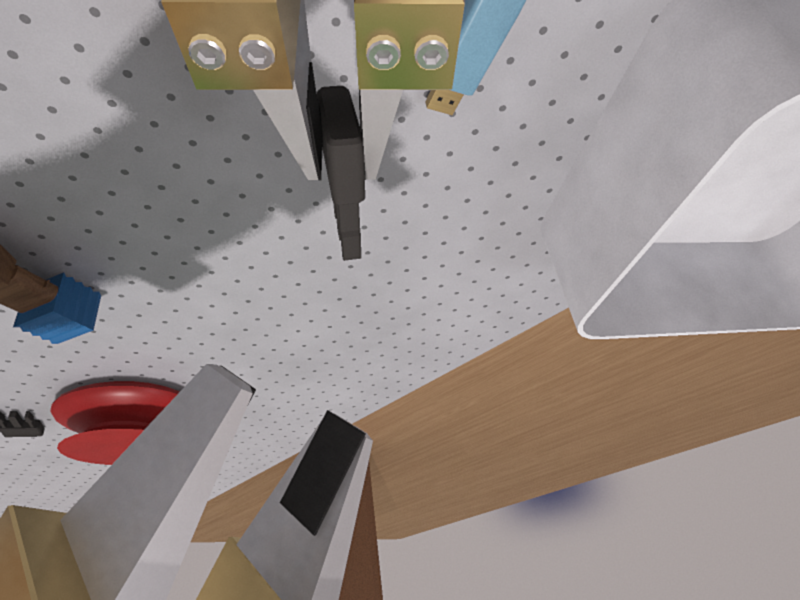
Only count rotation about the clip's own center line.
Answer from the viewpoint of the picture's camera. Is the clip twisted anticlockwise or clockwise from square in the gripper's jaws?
anticlockwise
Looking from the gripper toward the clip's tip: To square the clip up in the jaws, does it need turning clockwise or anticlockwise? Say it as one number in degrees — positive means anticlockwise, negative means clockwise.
-9
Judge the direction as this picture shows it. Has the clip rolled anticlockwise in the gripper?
yes
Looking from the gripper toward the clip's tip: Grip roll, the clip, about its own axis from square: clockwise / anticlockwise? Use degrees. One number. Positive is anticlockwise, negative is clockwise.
+9
